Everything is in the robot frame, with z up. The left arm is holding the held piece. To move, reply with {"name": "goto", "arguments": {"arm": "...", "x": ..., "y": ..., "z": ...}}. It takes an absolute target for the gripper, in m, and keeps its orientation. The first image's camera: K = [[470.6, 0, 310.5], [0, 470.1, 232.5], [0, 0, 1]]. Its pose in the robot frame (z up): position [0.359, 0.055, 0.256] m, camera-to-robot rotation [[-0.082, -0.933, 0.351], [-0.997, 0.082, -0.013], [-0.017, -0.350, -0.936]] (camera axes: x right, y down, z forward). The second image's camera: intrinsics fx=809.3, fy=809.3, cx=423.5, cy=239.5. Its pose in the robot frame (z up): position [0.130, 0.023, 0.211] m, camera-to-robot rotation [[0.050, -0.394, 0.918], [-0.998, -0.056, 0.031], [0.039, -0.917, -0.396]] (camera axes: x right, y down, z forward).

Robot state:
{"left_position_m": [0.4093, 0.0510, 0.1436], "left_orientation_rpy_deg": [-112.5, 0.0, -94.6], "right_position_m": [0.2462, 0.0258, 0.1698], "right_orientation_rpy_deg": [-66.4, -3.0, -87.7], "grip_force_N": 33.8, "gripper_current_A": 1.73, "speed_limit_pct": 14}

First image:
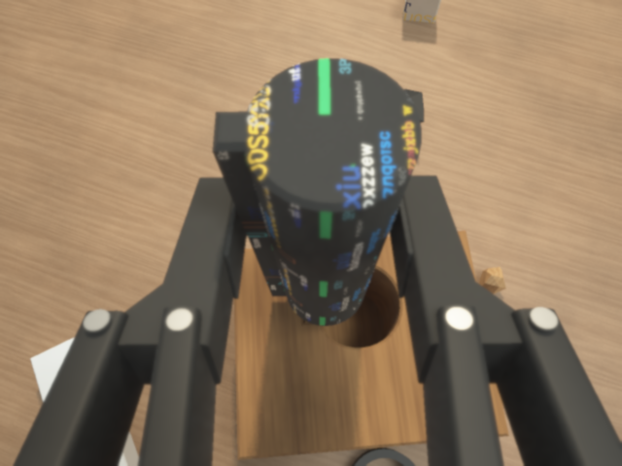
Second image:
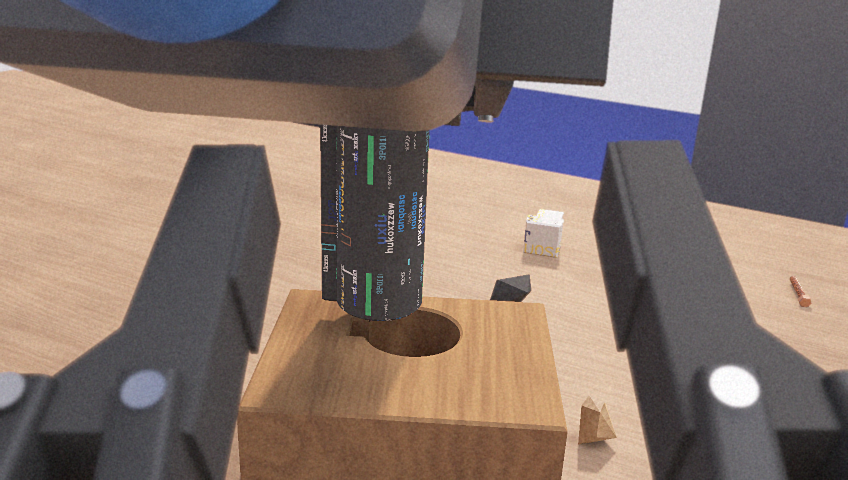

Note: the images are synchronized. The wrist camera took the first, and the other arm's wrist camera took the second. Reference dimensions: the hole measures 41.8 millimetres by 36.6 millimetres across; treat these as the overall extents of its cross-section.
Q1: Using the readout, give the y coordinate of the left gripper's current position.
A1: 0.0510
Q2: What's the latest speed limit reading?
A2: 14%
